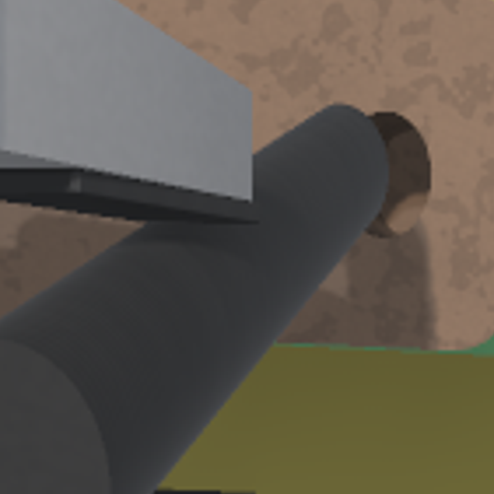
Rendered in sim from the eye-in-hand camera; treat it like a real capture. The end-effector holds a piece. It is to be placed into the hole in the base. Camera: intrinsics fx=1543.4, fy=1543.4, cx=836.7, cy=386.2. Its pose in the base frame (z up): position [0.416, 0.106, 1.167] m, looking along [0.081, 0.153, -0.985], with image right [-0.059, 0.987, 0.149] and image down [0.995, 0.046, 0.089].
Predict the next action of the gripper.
Tilt the piece's tail end 12 degrees toward the top of the picture, pivoting on its leading end. Move the piece 0.6 mm toward the top of the picture. Then guide it straight in.
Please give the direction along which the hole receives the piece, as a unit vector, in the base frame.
[0.00, 0.00, -1.00]
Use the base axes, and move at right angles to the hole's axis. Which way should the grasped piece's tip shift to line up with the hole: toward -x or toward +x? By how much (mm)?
-x, 0.6 mm
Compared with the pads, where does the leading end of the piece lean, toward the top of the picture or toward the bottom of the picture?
Up
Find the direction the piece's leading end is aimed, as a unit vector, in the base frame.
[-0.20, 0.00, -0.98]
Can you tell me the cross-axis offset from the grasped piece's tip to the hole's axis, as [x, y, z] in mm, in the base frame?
[-0.6, 0.4, 0.0]
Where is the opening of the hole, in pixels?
(385,175)
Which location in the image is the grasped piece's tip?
(343,169)
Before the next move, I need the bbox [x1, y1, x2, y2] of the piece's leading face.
[297, 104, 388, 232]
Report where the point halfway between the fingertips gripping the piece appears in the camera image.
(204,357)
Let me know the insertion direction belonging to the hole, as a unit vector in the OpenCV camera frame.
[-0.15, -0.09, 0.98]
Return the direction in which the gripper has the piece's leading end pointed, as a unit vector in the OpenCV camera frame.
[-0.14, -0.29, 0.95]
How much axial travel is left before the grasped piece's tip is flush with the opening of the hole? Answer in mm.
Can't tell exactly when looking along the axis: probably 13 to 33 mm. A side view would settle it.
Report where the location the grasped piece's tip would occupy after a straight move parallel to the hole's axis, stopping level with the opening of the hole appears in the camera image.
(381,180)
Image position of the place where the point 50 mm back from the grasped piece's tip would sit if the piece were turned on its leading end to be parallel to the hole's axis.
(214,130)
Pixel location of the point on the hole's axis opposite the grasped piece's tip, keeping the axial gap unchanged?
(347,162)
